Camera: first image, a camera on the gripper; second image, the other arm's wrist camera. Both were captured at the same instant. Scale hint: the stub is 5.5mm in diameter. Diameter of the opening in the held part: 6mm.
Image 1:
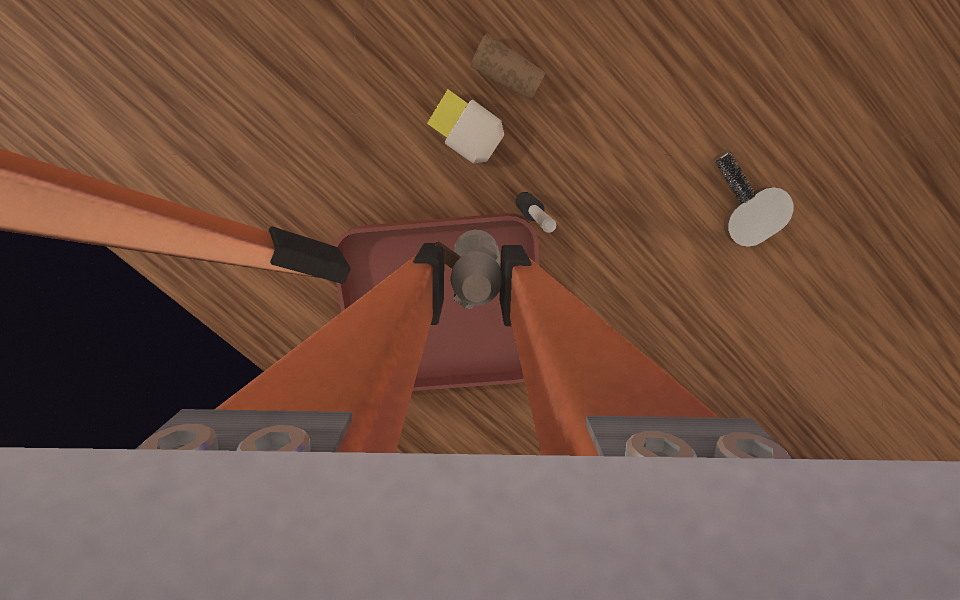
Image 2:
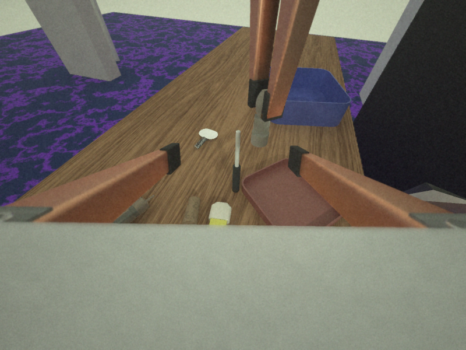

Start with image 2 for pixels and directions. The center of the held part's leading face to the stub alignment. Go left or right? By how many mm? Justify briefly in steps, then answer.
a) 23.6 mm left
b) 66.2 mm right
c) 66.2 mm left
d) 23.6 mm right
Leading end at [259, 142], stub at [238, 130]
Gap along the axis ≈ 2.0 mm
Pushed straight on, it lands at [258, 143]
Its miss has a component of 21.7 px right
Scale that way ≈ 0.92 px/mm
Offset = 21.7 / 0.92 = 23.6 mm
Answer: a

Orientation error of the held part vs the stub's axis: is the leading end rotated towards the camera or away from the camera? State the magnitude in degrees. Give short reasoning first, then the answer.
Leading end at [259, 142]
20 mm back along its center line: [261, 125]
If it were straight, that would be at [261, 126]
The difference has a component of 0.2 px away from the camera
At about 0.61 px/mm, that's 0.2 / 0.61 = 0.3 mm
Its tail end leans asin(0.3 / 20) = 1° that way, so its leading end points towards the camera
Answer: towards, 1°

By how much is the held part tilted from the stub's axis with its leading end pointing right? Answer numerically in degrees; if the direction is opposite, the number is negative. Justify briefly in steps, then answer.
Leading end at [259, 142]
20 mm back along its center line: [261, 125]
If it were straight, that would be at [261, 126]
The difference has a component of 0.2 px left
At about 1.05 px/mm, that's 0.2 / 1.05 = 0.2 mm
Its tail end leans asin(0.2 / 20) = 1° that way, so its leading end points right
Answer: 1

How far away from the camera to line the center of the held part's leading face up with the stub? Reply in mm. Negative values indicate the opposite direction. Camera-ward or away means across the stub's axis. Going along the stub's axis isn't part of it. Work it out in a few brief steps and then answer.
Leading end at [259, 142], stub at [238, 130]
Gap along the axis ≈ 2.0 mm
Pushed straight on, it lands at [258, 143]
Its miss has a component of 10.7 px towards the camera
Scale that way ≈ 0.58 px/mm
Offset = 10.7 / 0.58 = 18.4 mm
Answer: 18.4
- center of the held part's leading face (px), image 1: [476, 252]
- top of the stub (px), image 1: [549, 225]
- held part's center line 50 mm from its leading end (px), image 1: [476, 284]
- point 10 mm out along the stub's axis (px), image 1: [553, 229]
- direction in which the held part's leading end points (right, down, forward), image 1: [-0.01, -0.28, 0.96]
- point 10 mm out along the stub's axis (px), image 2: [238, 123]
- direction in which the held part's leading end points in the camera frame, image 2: [-0.03, 0.69, 0.73]
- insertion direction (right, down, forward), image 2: [-0.03, 0.67, 0.74]
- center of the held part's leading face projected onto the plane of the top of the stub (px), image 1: [476, 251]

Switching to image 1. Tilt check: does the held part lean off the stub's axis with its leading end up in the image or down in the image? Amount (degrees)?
0°
